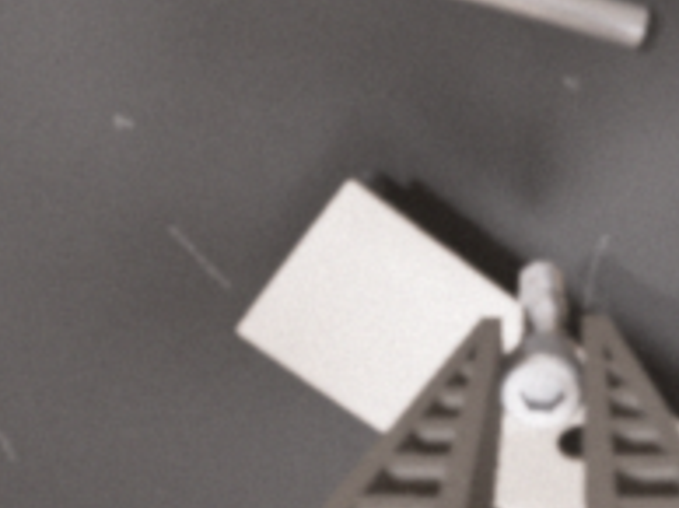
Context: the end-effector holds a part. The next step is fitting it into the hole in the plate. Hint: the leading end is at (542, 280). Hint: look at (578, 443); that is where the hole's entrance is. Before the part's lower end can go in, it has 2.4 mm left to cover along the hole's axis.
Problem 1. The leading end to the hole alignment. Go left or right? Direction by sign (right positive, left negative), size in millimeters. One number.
+5.6
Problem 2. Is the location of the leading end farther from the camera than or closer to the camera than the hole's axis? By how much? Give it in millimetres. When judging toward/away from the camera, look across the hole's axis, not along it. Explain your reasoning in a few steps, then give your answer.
Leading end at (542, 280), hole at (578, 443)
Gap along the axis ≈ 2.4 mm
Pushed straight in, it lands at (542, 275)
Its miss has a component of 169.7 px closer to the camera
Scale that way ≈ 4.53 px/mm
Offset = 169.7 / 4.53 = 37.5 mm
Final answer: 37.5 mm closer
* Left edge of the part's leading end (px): (521, 281)
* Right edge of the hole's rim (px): (601, 442)
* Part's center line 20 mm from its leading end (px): (542, 329)
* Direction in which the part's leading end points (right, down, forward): [-0.02, -0.45, 0.89]
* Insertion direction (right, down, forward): [-0.03, -0.46, 0.89]
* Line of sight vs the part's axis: 24 degrees
